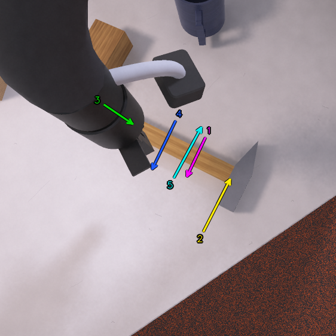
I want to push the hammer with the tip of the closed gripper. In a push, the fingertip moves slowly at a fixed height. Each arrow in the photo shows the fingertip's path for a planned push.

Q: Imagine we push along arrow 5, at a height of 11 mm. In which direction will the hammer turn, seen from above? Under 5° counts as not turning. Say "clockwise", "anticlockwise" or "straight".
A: clockwise
